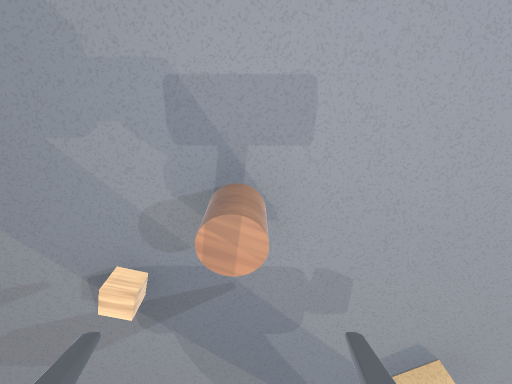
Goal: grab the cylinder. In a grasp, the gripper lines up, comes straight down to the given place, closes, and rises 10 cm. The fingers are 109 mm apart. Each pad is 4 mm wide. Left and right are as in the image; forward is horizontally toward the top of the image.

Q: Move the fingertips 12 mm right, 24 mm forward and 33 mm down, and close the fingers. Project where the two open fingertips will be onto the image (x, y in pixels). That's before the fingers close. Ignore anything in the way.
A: (148, 246) and (353, 246)

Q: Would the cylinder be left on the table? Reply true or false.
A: true
